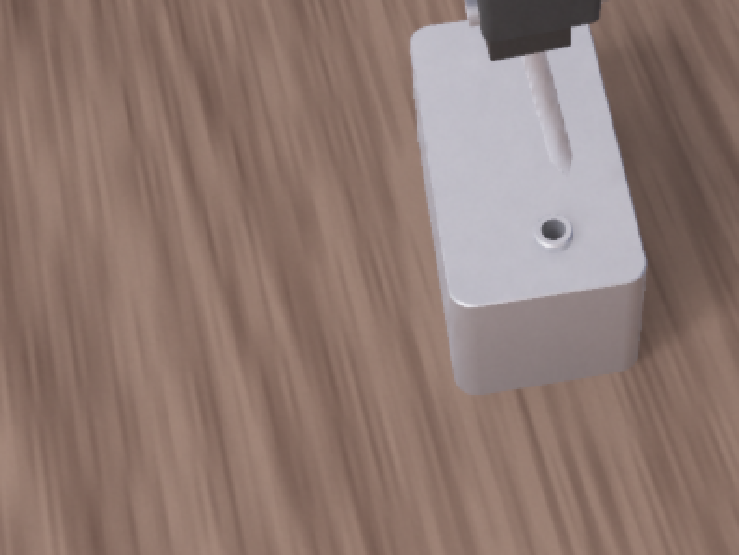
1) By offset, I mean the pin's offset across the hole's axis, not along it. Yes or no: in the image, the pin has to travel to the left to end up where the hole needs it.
Yes
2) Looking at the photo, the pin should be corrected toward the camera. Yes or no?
Yes
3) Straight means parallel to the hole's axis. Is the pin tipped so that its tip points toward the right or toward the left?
Its tip points toward the right.
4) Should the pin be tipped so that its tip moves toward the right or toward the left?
Its tip should move toward the left.
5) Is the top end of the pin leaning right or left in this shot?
Left.
